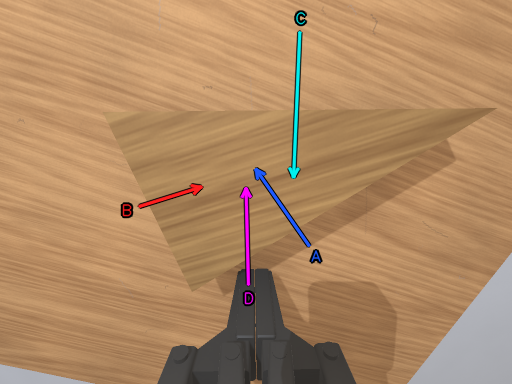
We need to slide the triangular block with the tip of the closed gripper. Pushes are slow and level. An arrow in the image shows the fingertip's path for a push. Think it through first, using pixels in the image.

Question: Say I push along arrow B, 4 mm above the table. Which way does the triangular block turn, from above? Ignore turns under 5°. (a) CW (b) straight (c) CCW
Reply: Center of mass: (257, 173)
Path: (139, 206) to (200, 187)
The line of the push goes through the center of mass.
That leaves almost no lever to turn it.
Answer: b
